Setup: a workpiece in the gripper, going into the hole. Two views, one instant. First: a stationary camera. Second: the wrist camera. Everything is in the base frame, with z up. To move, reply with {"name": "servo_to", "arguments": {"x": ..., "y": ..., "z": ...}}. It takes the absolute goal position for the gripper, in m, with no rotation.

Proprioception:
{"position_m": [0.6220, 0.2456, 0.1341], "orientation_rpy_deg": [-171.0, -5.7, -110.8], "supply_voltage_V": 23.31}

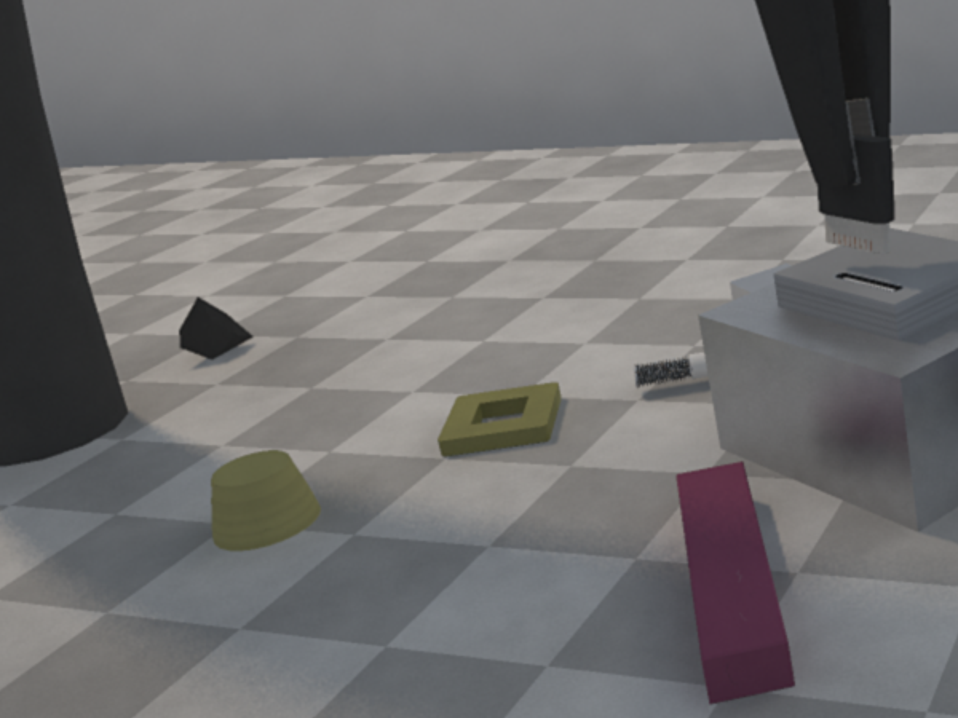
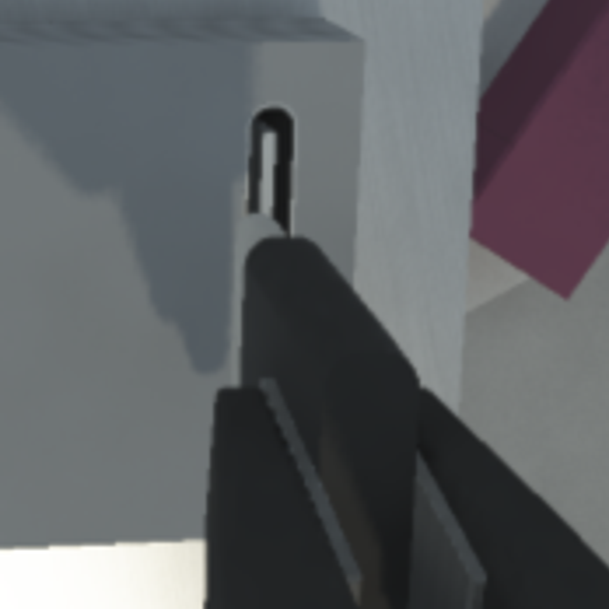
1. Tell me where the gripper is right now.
[0.6220, 0.2456, 0.1341]
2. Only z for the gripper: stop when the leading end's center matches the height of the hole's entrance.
{"name": "servo_to", "arguments": {"x": 0.6220, "y": 0.2456, "z": 0.1251}}
